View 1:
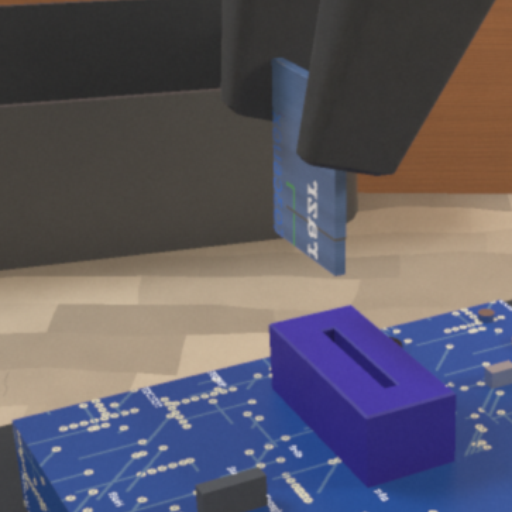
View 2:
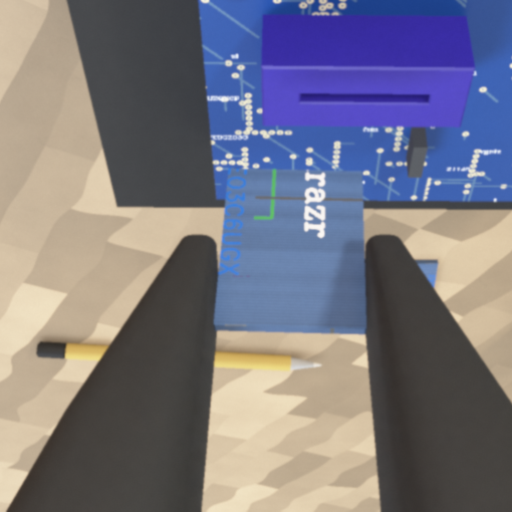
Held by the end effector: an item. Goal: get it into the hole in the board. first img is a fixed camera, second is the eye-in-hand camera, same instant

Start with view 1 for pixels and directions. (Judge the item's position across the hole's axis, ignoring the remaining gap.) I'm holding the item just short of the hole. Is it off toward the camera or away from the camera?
It's off away from the camera.
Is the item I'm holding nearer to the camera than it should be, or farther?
It's farther than it should be.
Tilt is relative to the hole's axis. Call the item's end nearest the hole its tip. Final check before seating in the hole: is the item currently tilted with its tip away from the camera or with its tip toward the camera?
It is tilted with its tip 3° toward the camera.
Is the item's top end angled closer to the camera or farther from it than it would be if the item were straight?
It's angled farther from the camera.
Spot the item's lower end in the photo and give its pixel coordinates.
(309, 252)
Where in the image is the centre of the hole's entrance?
(358, 356)
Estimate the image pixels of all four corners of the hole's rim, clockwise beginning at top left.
(321, 330), (334, 327), (397, 384), (385, 387)
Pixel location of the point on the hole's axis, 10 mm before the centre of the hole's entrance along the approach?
(357, 305)
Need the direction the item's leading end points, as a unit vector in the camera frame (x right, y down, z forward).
[-0.06, 0.91, 0.42]
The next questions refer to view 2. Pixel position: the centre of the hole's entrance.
(364, 99)
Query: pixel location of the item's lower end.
(295, 172)
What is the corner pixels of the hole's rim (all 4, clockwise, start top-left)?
(300, 94), (430, 95), (428, 103), (300, 102)
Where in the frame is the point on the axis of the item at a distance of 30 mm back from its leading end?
(290, 318)
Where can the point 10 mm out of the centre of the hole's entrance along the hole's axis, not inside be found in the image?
(367, 140)
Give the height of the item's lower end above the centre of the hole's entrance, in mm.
15.3 mm
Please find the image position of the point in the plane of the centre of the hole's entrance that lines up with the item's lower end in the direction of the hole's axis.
(295, 108)
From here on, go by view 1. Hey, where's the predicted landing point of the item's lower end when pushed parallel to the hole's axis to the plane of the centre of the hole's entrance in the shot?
(311, 329)
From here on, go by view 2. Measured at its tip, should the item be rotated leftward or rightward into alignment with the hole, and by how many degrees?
Leftward, 2°
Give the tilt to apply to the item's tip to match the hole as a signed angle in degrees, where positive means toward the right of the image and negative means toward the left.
-2°
